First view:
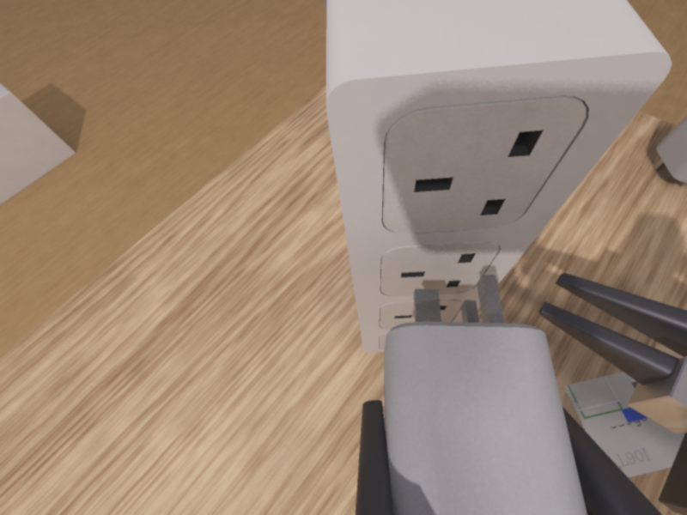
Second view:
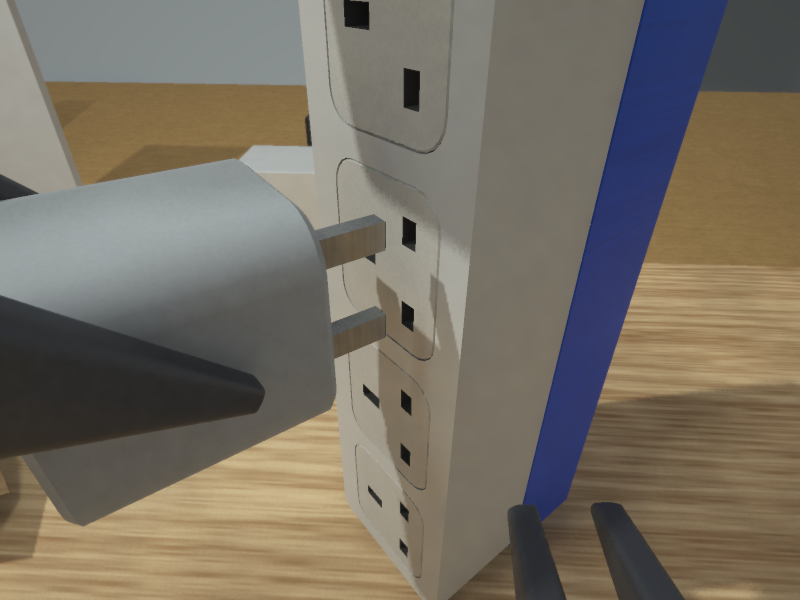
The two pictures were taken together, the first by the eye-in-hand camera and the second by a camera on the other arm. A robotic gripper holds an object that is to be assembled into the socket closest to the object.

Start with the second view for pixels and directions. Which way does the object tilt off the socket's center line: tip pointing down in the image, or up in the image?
Down

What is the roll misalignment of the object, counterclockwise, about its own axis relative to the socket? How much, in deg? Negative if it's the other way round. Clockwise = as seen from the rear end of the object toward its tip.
-1

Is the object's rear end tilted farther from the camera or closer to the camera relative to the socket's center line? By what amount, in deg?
Farther, 3°

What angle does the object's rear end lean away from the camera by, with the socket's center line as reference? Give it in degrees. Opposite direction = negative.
+3

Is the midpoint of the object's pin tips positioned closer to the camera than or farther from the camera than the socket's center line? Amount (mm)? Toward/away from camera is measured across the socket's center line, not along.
Closer, 5.2 mm

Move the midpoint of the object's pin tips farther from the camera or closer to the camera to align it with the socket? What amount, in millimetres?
Farther, 5.2 mm
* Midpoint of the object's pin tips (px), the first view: (447, 290)
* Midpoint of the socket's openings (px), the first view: (433, 273)
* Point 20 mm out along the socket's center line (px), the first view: (441, 326)
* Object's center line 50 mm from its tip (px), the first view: (465, 459)
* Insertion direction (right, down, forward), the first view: [-0.02, -0.89, 0.46]
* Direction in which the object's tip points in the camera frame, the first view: [0.04, -0.89, 0.46]
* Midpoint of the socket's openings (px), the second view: (383, 261)
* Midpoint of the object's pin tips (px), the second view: (358, 260)
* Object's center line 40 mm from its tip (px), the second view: (171, 320)
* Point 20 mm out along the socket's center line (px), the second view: (310, 289)
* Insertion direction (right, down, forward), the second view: [0.78, -0.35, 0.52]
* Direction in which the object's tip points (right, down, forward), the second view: [0.82, -0.32, 0.47]
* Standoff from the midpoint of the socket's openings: 9.0 mm
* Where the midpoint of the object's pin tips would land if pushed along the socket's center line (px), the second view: (390, 248)
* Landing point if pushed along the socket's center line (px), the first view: (443, 267)

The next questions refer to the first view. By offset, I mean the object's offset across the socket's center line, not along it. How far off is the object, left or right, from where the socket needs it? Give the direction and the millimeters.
4.0 mm right

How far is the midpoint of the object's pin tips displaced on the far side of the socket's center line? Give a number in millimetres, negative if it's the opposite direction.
-4.0

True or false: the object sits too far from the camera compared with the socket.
False
